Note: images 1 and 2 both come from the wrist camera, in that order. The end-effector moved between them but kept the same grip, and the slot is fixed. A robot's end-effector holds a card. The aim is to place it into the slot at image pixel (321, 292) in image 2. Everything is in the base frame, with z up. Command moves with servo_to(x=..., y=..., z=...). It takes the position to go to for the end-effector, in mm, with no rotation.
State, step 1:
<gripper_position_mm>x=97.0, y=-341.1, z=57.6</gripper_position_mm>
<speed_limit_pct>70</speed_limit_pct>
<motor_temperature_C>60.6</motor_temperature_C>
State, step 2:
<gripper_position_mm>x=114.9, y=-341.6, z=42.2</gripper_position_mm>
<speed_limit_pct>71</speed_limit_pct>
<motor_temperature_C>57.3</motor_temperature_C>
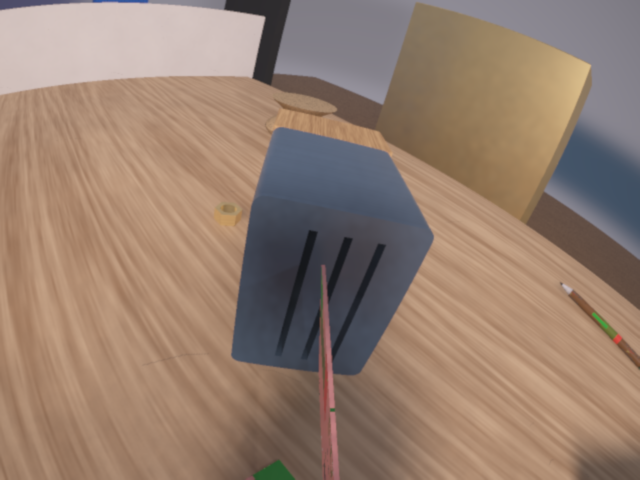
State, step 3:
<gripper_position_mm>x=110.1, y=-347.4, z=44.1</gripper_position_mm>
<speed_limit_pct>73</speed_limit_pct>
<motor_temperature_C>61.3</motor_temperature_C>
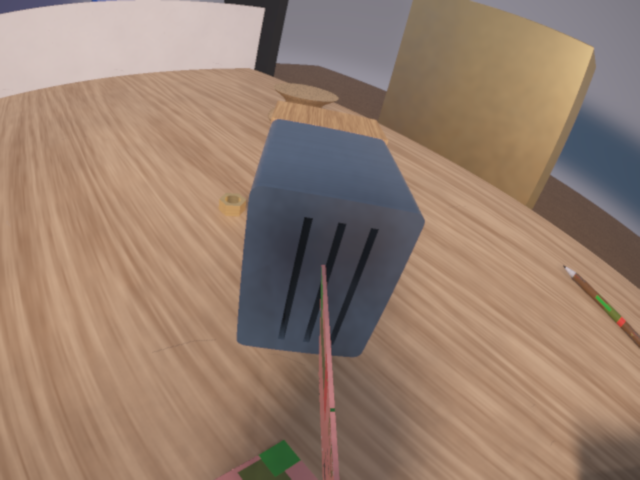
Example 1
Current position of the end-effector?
x=110.1, y=-347.4, z=44.1
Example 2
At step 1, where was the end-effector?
x=97.0, y=-341.1, z=57.6
